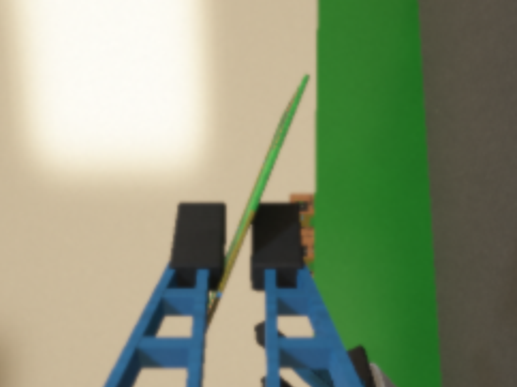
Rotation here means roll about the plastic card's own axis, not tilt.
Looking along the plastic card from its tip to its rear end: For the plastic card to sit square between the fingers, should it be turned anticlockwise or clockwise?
Clockwise
